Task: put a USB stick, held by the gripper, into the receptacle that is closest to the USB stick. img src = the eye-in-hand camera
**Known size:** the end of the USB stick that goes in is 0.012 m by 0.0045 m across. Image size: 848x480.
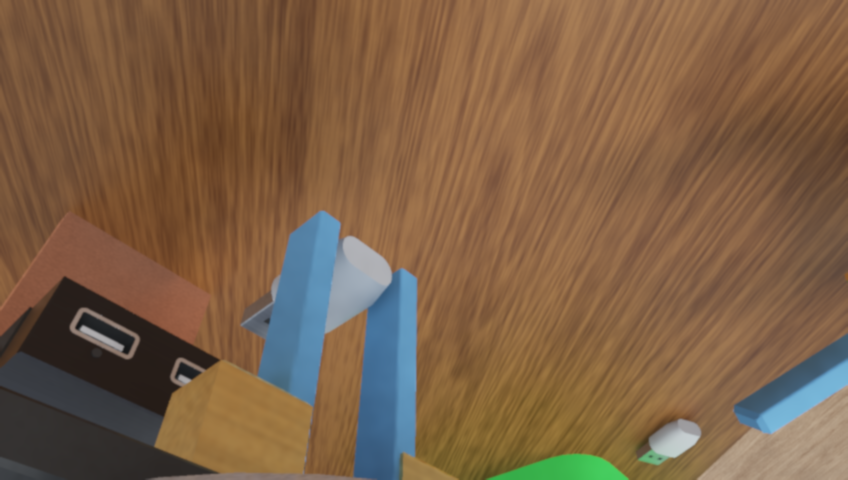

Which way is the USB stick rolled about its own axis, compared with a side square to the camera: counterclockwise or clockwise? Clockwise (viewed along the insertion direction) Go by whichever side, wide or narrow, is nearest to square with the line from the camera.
counterclockwise
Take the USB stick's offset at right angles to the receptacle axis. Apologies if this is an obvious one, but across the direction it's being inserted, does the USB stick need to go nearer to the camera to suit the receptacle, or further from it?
further
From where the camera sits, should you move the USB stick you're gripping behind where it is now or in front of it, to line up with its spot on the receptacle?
Behind
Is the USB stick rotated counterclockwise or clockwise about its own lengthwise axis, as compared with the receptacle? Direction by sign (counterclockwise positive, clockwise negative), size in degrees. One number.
1
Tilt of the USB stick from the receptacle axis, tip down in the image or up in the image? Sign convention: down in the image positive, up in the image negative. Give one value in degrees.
0
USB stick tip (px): (265, 330)
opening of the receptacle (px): (200, 381)
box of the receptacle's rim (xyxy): [173, 360, 224, 401]
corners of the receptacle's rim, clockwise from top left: (180, 360), (224, 383), (219, 401), (173, 378)
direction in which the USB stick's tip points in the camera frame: [-0.73, 0.49, 0.47]
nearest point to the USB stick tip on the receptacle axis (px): (275, 330)
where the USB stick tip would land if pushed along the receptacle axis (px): (190, 382)
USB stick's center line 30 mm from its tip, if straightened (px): (363, 263)
